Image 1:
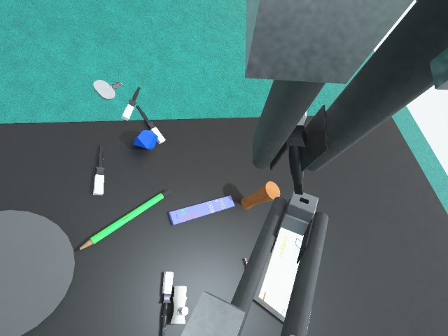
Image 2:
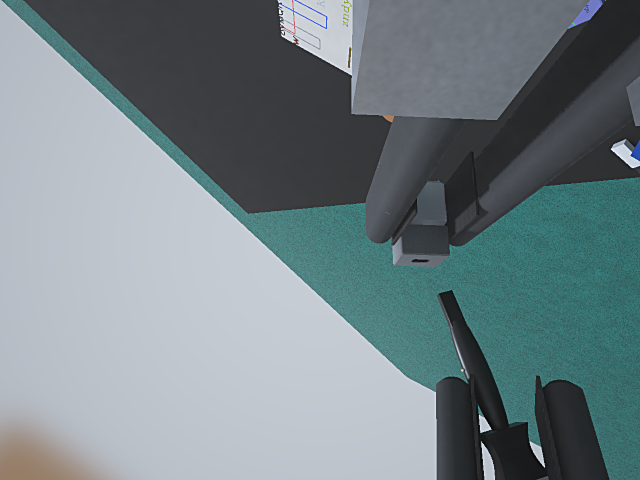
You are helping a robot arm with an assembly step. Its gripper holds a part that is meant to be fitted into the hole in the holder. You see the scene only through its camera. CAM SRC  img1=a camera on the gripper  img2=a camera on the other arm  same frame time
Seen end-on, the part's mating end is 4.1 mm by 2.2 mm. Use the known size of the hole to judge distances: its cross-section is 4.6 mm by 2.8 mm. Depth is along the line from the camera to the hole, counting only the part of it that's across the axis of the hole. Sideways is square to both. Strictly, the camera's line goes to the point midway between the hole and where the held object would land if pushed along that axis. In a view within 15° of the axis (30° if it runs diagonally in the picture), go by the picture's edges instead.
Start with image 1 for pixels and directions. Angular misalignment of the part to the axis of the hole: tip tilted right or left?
right
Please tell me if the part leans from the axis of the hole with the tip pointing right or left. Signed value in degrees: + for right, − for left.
16.1
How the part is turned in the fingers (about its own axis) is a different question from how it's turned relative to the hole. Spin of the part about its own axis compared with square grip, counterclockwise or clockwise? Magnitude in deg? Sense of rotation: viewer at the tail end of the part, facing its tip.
Hard to tell from this view: probably between 31.0 deg clockwise and 7.0 deg counterclockwise. I'd look again from closer, or from another side.
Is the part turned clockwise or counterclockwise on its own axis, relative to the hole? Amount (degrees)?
Can't tell exactly from this view: probably between 25.0 deg clockwise and 14.0 deg counterclockwise. A closer look or another angle would help.
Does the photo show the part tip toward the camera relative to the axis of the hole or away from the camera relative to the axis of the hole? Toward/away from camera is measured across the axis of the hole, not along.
toward
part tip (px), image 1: x=299, y=192
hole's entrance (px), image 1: x=304, y=200
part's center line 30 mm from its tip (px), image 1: x=295, y=147
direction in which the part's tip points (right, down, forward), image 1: [0.24, 0.71, 0.66]
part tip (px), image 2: x=444, y=292
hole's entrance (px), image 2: x=420, y=260
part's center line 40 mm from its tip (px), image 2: x=513, y=459
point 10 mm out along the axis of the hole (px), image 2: x=422, y=295
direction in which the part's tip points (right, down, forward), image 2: [-0.25, -0.87, 0.42]
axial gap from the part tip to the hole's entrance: 10.5 mm
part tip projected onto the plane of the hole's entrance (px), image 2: x=441, y=255
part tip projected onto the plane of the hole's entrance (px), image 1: x=294, y=205
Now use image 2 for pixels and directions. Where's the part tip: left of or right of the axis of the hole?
right
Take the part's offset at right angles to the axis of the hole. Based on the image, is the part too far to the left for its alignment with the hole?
No
